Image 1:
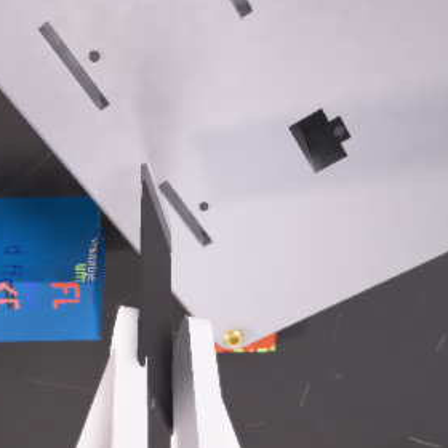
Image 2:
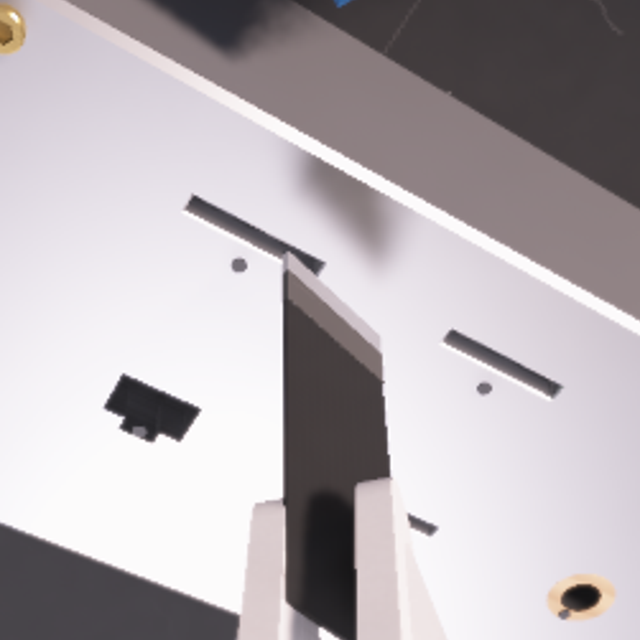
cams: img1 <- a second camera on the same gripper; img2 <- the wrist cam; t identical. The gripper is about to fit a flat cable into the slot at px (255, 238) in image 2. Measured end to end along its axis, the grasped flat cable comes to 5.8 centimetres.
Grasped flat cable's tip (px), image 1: (156, 190)
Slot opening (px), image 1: (186, 215)
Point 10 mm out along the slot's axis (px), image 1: (187, 244)
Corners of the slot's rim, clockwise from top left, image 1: (157, 187), (167, 181), (213, 242), (203, 247)
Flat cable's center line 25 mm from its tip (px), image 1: (156, 266)
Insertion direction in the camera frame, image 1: [-0.01, -0.72, 0.69]
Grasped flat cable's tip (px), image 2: (332, 296)
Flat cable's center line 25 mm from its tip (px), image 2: (338, 423)
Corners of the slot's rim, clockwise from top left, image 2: (192, 195), (324, 263), (314, 278), (183, 211)
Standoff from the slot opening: 5 mm
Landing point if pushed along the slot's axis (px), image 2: (332, 276)
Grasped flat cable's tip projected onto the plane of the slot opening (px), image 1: (156, 177)

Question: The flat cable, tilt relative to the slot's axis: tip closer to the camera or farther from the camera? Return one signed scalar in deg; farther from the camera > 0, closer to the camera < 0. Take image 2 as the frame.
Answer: -1

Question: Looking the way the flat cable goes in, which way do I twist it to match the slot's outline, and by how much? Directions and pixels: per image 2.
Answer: Counterclockwise, 17°

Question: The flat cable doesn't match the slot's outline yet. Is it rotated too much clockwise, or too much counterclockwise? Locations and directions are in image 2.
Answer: It's rotated too much clockwise.

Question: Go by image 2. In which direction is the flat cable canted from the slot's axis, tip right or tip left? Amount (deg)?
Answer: 1° left

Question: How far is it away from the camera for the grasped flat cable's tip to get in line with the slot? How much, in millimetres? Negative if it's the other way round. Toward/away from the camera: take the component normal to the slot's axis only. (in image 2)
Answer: -5

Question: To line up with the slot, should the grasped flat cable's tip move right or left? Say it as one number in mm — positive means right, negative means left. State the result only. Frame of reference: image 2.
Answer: -10

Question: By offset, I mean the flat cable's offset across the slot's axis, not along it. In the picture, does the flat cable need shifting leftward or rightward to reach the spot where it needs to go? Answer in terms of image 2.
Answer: It needs shifting leftward.

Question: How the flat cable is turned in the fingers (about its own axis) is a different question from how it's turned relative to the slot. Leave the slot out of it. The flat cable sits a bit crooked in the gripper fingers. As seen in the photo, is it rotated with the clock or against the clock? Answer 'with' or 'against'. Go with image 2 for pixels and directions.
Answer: against

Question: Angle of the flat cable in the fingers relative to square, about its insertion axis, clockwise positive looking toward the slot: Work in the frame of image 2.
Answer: -29°
